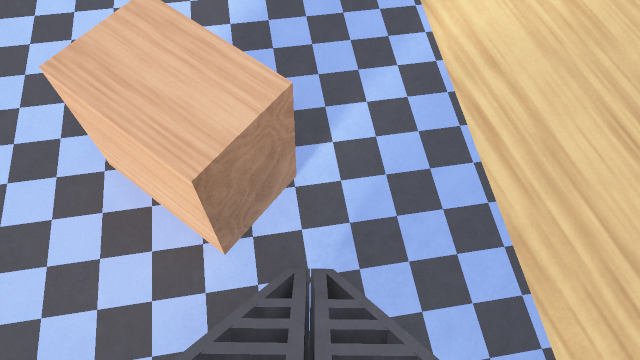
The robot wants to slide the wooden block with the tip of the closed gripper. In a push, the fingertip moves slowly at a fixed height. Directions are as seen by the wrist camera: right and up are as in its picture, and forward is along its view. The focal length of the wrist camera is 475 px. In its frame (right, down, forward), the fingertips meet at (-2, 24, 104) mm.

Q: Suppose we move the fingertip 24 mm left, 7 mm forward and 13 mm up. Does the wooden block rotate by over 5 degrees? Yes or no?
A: Yes

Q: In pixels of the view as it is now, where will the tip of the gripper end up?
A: (206, 224)

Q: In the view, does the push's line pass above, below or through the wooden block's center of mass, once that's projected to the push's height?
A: Below it

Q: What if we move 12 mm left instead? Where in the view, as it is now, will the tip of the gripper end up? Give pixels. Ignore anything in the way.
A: (257, 288)

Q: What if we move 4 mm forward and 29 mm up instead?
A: (310, 157)

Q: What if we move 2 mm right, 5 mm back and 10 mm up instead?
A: (320, 243)

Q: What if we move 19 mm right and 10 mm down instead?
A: (399, 333)
